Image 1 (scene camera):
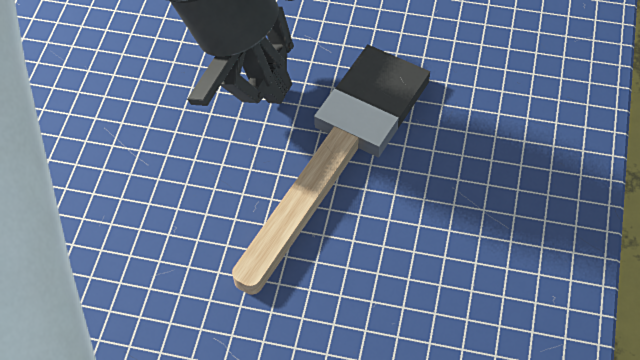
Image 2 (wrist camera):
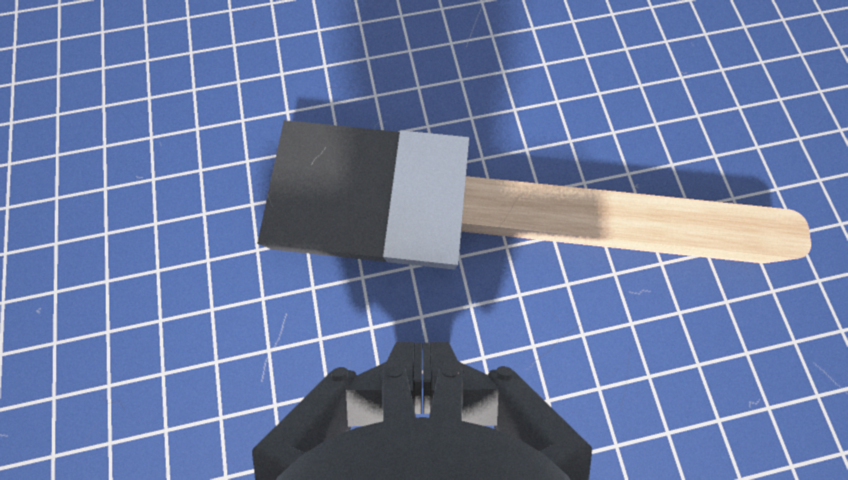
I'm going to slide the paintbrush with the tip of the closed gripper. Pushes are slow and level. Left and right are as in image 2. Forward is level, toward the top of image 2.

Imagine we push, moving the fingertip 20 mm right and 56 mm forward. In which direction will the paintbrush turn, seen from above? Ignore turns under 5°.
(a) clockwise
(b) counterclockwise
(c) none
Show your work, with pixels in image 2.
The push goes from (422, 356) to (475, 203).
In image 2, it goes mostly up.
The center of mass is at (473, 205).
The push's line passes through the center of mass.
Pushing up, through the center of mass, slides it with almost no turn.
Answer: c
